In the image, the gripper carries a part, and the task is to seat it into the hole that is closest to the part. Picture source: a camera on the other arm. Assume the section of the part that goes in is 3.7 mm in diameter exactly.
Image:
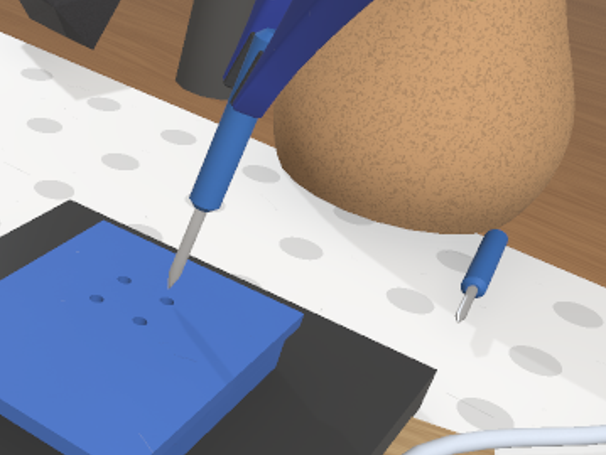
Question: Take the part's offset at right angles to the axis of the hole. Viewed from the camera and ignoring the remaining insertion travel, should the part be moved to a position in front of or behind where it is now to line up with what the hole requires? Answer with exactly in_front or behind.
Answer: in_front
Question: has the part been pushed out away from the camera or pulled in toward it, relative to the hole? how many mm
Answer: pushed out away from the camera, 2.4 mm
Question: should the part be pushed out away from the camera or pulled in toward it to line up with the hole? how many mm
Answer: pulled in toward the camera, 2.4 mm
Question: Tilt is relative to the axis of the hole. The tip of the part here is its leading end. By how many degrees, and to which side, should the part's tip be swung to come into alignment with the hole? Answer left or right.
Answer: 7 degrees, right
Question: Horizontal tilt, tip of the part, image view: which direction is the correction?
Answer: Right
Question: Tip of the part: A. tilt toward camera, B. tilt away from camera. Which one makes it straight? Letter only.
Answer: B
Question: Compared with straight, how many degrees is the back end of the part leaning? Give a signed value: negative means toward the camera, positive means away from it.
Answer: +3°
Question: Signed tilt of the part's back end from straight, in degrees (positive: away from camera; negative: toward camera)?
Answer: +3°
